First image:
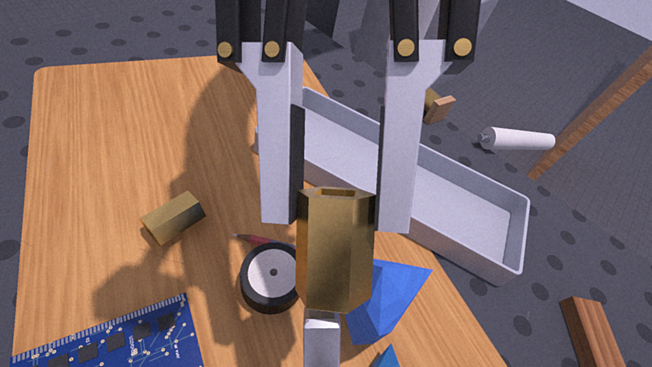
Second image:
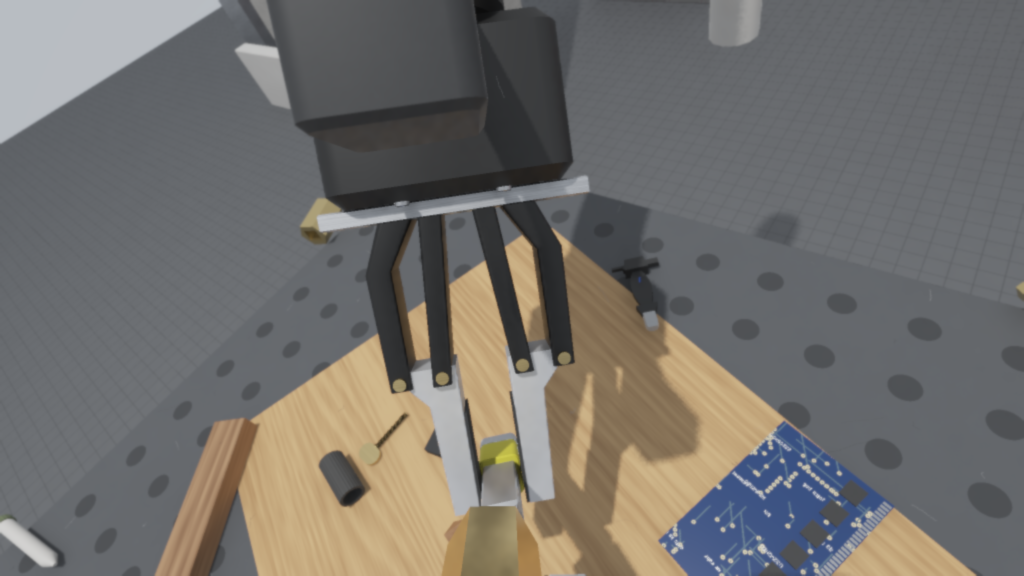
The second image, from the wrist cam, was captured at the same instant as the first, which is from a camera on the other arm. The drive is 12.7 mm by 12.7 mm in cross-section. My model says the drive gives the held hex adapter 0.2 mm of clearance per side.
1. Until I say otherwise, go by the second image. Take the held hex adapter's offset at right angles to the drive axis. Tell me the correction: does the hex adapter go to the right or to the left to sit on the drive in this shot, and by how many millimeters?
To the right, 3.4 millimeters

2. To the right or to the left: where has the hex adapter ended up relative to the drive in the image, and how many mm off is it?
To the left, 3.4 mm

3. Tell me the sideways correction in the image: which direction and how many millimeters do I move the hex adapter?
Right, 3.4 mm

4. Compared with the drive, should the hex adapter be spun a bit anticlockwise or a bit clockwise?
anticlockwise

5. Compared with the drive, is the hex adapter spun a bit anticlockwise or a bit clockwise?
clockwise

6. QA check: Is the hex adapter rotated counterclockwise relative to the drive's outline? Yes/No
No

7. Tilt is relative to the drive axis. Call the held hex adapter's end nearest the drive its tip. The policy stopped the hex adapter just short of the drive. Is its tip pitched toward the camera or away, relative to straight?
Its tip is pitched toward the camera.

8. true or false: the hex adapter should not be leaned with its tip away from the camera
false

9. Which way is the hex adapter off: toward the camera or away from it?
Away from the camera, 2.9 mm.

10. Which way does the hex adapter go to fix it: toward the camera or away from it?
Toward the camera, 2.9 mm.

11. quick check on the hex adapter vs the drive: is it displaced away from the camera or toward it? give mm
away from the camera, 2.9 mm
